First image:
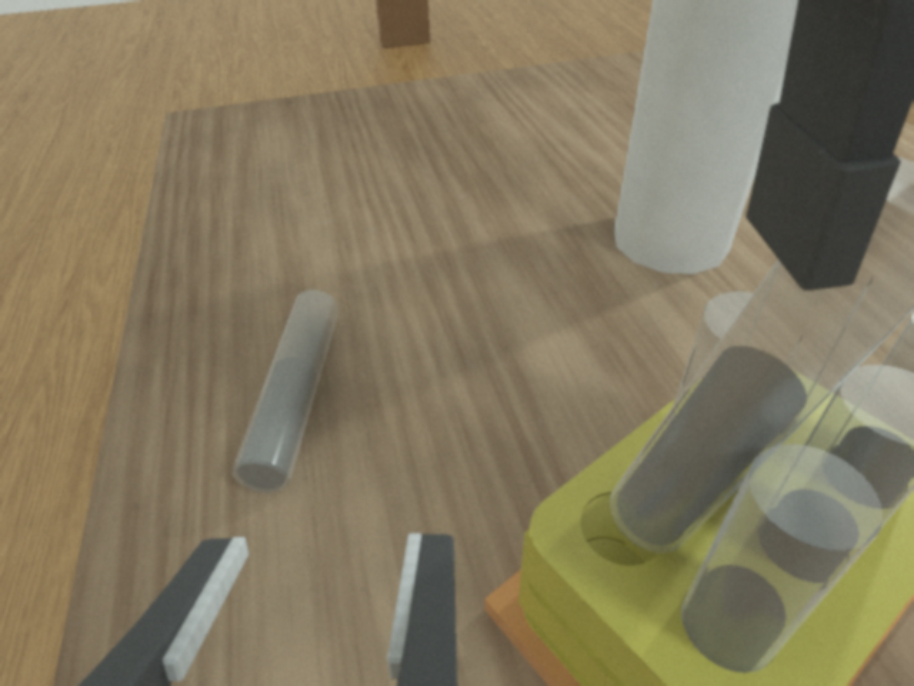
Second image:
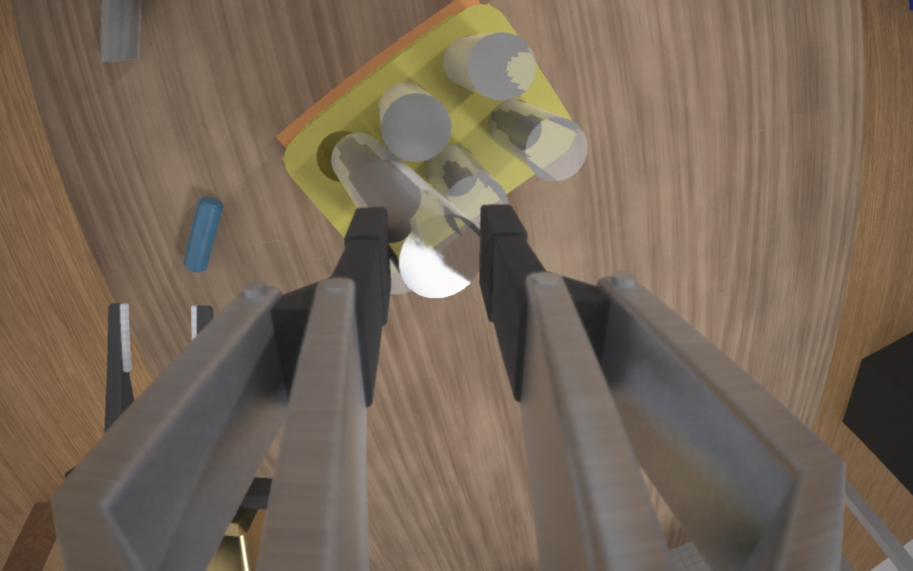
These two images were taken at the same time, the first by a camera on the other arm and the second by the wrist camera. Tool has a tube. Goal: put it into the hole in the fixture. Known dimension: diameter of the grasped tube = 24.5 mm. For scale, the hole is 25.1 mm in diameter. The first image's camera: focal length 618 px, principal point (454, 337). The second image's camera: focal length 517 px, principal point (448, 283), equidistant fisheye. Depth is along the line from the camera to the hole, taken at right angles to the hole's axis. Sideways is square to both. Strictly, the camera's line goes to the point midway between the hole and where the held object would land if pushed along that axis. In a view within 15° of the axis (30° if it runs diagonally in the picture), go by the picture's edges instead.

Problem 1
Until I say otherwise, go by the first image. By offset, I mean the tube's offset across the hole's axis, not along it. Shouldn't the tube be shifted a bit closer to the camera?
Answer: Yes
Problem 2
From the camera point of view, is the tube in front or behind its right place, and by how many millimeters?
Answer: Behind, 4 mm
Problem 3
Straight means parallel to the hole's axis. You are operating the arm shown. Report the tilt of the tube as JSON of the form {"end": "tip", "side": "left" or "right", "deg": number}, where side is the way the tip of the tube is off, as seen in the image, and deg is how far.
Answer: {"end": "tip", "side": "left", "deg": 13}
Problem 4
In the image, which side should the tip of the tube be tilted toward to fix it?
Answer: Right
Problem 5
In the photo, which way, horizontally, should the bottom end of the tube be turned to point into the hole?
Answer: Right
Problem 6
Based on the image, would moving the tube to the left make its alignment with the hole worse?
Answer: No
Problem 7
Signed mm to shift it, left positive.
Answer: 6 mm
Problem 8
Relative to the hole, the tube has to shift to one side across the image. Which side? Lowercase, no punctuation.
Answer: left
